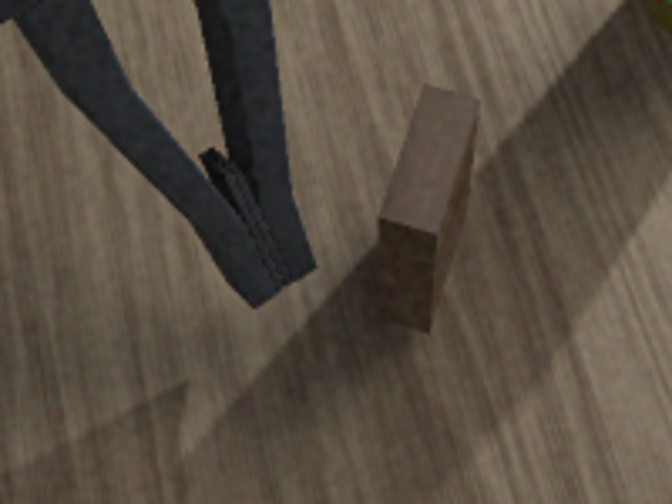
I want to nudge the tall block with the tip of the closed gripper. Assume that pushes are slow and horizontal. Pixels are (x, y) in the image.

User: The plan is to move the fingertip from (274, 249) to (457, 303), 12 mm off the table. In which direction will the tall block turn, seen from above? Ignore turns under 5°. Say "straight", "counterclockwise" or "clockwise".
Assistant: counterclockwise
